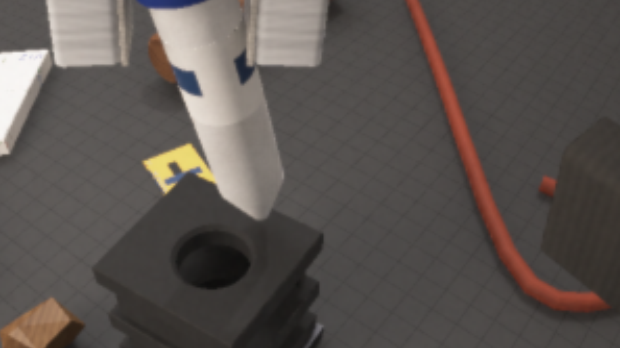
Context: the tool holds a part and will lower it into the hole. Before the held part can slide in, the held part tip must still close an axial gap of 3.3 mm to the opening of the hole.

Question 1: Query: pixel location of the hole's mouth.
[213, 255]
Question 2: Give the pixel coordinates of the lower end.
[261, 213]
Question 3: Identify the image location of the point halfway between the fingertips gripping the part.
[187, 45]
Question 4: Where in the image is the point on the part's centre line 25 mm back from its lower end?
[240, 148]
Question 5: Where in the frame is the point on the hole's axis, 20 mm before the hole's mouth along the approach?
[206, 199]
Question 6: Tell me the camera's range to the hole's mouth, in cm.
16.7 cm
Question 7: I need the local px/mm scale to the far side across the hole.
3.1
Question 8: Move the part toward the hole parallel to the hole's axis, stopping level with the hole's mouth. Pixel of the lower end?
[261, 222]
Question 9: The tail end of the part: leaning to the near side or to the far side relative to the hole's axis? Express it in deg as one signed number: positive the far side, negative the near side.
-6
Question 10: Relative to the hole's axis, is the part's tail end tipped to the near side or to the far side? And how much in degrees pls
6° to the near side
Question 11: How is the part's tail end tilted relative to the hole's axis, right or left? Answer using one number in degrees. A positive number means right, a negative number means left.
-9
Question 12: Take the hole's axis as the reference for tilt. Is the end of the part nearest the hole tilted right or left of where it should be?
right
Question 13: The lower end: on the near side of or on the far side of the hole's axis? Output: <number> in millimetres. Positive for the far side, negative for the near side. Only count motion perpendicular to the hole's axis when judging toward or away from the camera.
9.8
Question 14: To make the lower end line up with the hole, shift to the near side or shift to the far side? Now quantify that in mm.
9.8 mm to the near side
